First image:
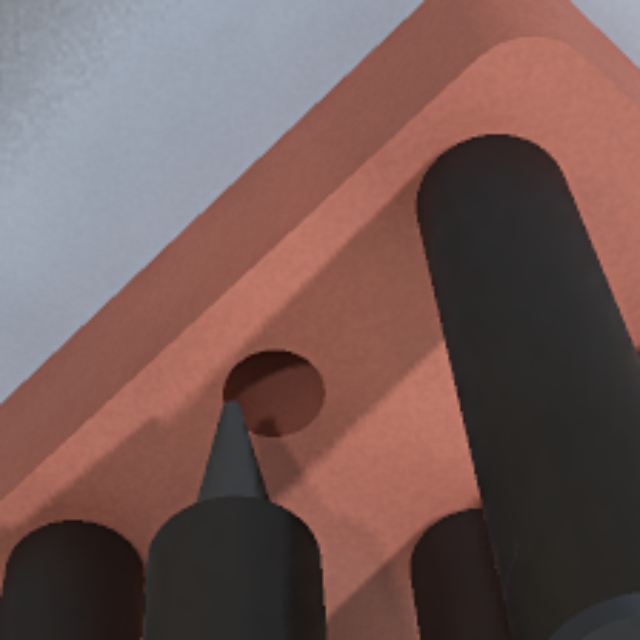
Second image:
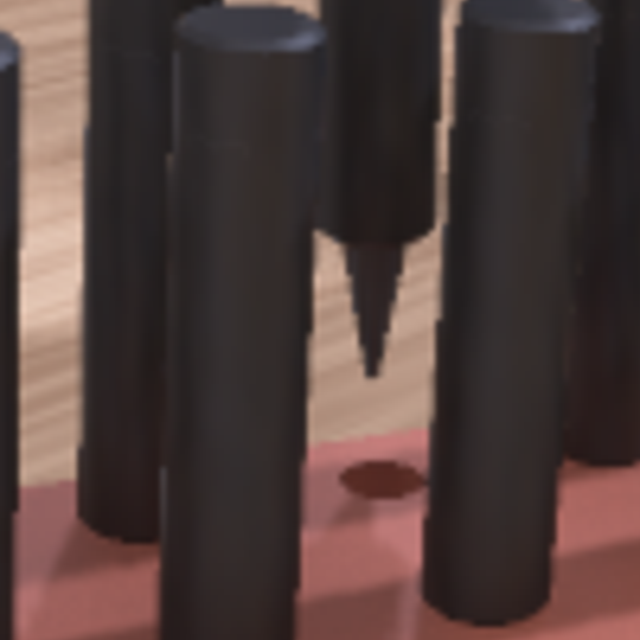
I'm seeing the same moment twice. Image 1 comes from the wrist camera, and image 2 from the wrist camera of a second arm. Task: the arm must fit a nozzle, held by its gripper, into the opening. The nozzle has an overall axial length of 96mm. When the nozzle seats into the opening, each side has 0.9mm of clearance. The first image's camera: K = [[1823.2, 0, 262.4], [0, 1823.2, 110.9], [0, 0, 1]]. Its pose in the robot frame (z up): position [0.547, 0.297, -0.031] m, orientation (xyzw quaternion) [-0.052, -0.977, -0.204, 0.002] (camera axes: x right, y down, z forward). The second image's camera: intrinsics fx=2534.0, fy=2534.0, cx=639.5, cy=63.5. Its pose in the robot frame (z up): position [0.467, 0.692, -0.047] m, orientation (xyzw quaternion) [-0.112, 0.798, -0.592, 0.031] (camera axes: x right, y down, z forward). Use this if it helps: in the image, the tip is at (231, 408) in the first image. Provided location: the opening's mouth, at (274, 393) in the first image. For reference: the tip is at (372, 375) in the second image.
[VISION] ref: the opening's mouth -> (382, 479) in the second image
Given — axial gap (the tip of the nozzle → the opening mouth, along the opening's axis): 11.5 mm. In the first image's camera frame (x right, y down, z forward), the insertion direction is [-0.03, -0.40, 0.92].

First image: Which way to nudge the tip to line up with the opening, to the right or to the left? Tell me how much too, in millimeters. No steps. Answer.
Right, 4.5 mm
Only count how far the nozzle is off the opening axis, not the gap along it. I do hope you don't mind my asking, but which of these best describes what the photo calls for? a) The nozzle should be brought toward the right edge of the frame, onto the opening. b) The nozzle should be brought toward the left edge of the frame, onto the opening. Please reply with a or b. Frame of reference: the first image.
a
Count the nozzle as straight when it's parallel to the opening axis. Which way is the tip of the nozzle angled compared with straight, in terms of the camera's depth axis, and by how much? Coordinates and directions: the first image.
Toward the camera, 5°
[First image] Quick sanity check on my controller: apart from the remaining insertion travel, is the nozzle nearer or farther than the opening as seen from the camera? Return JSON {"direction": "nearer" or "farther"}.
{"direction": "nearer"}
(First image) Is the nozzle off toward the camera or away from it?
toward
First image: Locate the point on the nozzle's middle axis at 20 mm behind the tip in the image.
(233, 543)
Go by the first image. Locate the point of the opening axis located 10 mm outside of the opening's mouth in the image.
(277, 446)
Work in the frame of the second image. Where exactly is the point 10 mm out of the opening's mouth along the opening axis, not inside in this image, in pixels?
(386, 410)
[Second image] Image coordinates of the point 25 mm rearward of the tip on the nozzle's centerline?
(375, 204)
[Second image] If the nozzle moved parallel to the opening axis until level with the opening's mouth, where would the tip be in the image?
(367, 454)
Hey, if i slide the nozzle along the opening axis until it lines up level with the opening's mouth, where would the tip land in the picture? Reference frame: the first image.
(230, 349)
